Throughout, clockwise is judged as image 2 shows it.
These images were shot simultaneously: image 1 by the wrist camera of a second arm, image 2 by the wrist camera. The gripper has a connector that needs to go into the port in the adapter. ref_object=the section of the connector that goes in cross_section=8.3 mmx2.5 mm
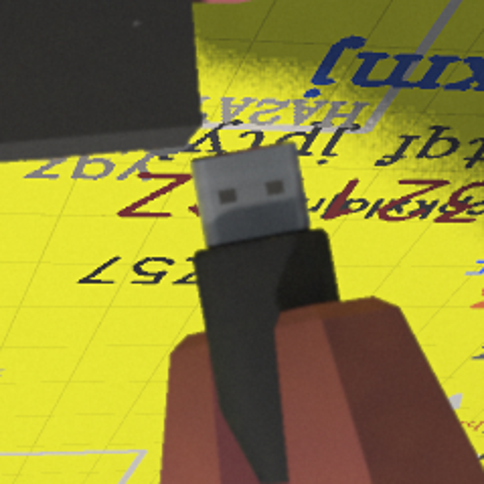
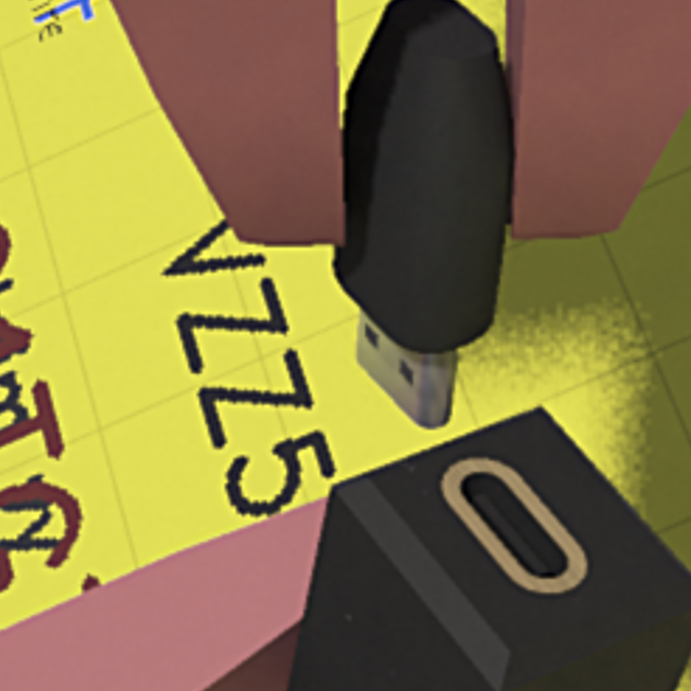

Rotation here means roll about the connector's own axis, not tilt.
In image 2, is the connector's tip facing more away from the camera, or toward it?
away
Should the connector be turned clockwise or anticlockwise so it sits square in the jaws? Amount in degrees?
clockwise, 32 deg
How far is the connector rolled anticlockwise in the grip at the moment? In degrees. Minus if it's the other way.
32
